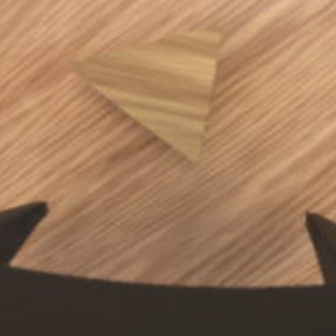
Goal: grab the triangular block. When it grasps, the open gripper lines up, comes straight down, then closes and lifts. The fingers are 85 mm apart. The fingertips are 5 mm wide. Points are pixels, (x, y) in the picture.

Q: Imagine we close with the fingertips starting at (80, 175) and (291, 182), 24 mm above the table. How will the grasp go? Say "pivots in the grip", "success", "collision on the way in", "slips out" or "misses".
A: misses
